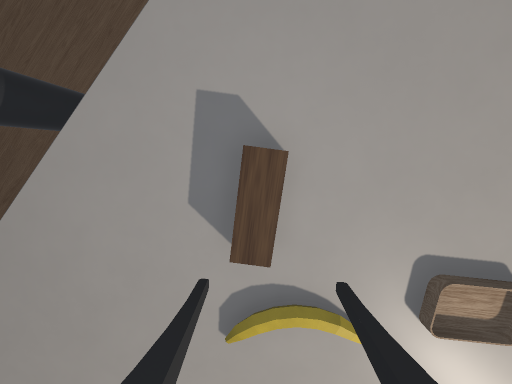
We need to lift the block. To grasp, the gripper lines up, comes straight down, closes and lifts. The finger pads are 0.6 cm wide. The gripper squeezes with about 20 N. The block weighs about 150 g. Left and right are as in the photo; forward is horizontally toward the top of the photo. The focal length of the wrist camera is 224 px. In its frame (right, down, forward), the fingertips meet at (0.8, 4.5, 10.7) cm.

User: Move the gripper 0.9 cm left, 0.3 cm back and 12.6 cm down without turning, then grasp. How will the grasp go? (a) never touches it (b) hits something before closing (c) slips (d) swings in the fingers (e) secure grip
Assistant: a

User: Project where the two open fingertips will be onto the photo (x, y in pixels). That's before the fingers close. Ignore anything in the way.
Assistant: (227, 213) and (286, 215)

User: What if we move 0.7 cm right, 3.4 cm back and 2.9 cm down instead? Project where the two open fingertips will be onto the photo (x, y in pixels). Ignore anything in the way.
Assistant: (232, 305) and (329, 308)

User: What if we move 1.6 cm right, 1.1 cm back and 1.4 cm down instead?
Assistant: (244, 286) and (354, 289)
